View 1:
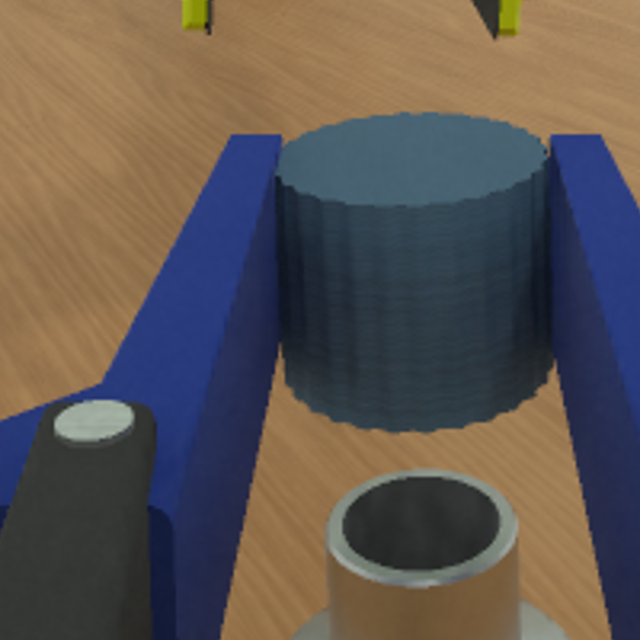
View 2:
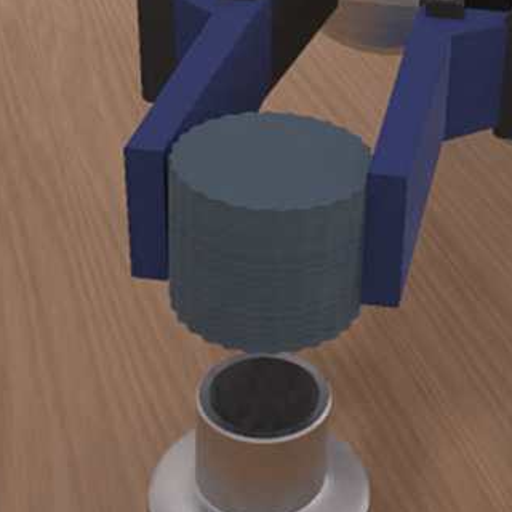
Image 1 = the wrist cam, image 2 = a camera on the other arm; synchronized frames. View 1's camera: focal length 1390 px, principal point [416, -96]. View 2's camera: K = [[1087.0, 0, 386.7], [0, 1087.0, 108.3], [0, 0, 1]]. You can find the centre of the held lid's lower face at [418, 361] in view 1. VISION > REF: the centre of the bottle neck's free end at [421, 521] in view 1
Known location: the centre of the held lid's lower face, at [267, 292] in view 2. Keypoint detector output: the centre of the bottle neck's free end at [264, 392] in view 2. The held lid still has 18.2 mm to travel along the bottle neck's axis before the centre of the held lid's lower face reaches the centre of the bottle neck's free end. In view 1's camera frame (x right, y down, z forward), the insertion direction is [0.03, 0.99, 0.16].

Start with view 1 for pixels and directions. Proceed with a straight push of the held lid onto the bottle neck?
Yes. It's lined up and straight, so push it straight on.
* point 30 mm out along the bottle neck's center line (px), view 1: [411, 251]
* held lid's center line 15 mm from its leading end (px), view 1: [412, 223]
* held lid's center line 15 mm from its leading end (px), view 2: [271, 203]
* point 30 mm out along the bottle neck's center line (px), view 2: [272, 223]
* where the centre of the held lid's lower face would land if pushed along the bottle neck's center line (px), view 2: [262, 391]
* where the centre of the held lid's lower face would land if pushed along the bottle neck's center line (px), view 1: [424, 522]
